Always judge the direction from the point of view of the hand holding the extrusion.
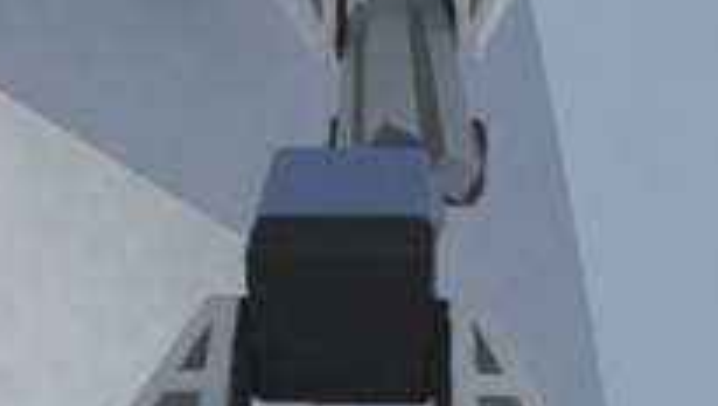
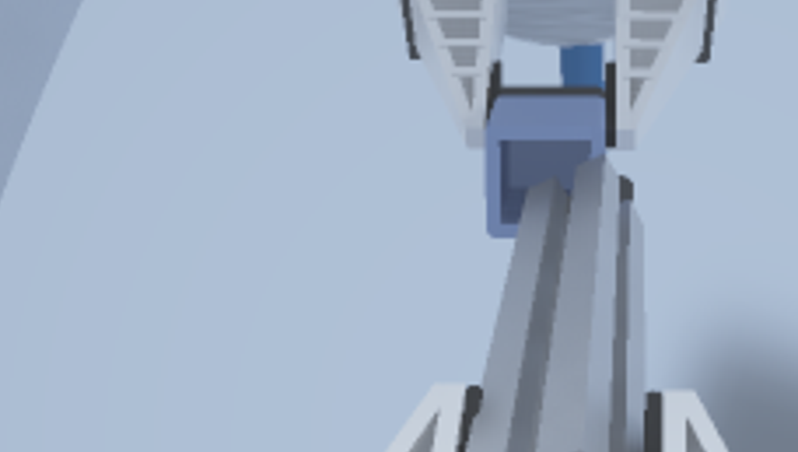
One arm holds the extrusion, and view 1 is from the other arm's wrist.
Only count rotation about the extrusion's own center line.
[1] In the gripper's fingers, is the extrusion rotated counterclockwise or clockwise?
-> counterclockwise
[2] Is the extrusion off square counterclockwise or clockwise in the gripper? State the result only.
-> counterclockwise
